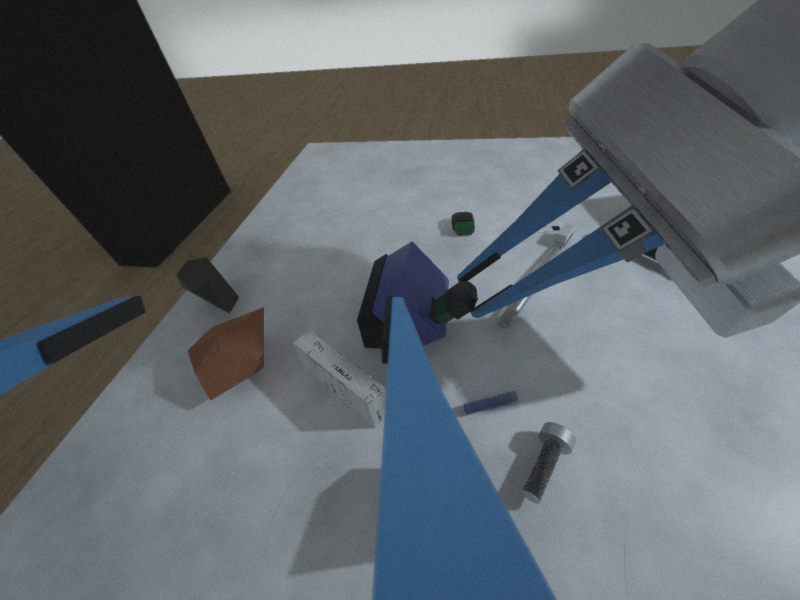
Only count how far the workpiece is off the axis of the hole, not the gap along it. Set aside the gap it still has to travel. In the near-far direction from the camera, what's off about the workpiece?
It's too near the camera.

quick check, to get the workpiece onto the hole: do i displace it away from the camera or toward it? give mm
away from the camera, 5 mm

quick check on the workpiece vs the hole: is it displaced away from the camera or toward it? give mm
toward the camera, 5 mm

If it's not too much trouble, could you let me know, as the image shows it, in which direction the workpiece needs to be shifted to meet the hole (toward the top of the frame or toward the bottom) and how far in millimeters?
Toward the top of the frame, 3 mm

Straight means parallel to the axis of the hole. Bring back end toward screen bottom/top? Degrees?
Toward screen bottom, 10°

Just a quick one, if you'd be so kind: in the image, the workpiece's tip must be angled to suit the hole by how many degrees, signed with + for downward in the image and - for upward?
-10°

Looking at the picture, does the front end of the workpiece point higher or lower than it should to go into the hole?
lower
